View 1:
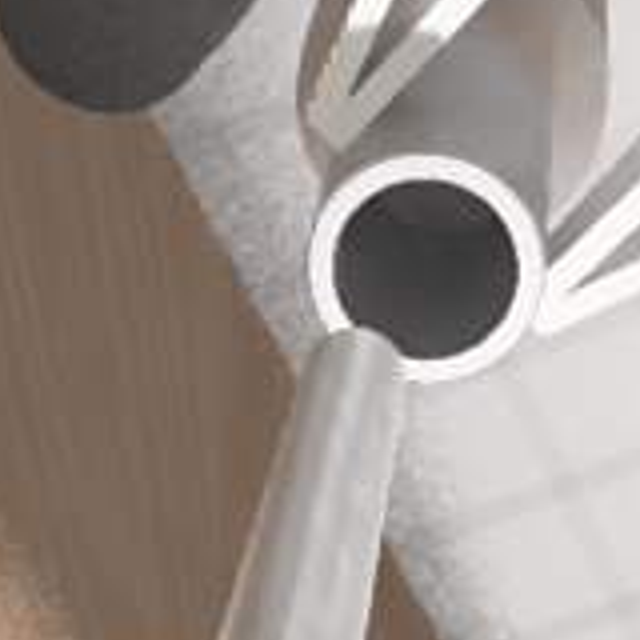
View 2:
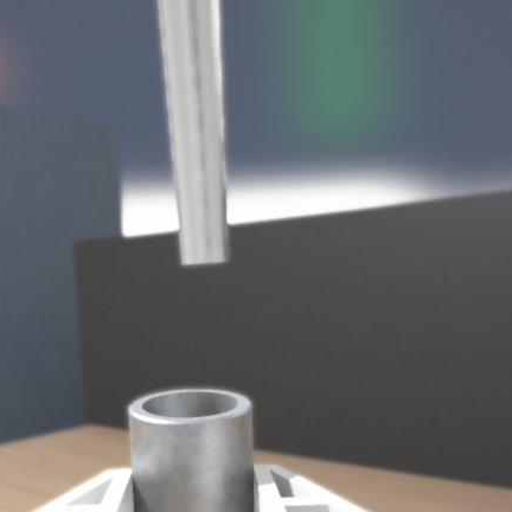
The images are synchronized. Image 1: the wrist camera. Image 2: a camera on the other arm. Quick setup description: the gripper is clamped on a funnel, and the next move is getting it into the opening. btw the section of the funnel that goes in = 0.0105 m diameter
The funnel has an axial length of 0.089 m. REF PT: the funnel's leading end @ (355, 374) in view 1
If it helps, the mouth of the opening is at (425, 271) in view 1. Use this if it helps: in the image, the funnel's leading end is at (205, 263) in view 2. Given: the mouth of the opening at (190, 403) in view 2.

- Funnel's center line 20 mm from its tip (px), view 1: (326, 497)
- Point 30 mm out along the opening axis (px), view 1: (405, 404)
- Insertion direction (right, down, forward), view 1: [0.08, -0.58, 0.81]
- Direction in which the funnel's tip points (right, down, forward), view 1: [0.11, -0.65, 0.75]
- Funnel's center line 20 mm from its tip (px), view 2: (197, 146)
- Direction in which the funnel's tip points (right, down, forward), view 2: [0.06, 0.99, 0.11]
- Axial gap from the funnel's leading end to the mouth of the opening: 24.5 mm
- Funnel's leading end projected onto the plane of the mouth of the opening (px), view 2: (209, 399)
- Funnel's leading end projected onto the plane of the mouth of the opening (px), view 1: (376, 268)
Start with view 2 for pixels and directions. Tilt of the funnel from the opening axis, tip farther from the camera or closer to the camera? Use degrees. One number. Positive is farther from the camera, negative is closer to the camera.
-5.4
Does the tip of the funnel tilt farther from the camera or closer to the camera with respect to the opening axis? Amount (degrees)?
5.4° closer
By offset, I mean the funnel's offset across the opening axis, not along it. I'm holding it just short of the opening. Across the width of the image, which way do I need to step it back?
To the left.
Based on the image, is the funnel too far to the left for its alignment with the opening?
No
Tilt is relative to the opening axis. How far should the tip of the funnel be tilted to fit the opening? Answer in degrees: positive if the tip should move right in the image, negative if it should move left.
-1.9°
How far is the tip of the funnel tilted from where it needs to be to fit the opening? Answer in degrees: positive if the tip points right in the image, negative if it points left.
+1.9°
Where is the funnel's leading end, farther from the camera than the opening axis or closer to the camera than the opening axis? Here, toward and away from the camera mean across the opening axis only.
Farther
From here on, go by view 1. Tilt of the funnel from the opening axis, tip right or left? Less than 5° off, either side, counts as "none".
none
